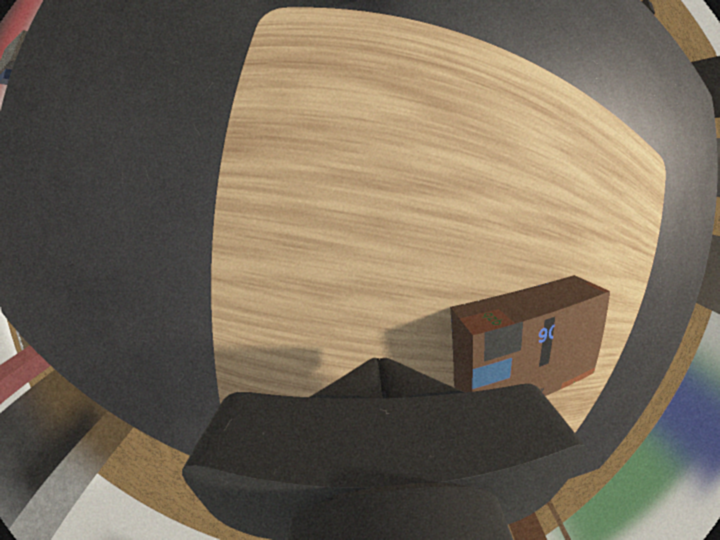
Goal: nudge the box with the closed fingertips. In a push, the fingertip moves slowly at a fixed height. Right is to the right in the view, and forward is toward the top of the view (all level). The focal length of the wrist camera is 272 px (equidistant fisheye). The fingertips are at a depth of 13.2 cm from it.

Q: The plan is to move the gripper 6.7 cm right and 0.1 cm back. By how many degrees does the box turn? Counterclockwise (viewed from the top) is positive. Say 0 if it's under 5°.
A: 0
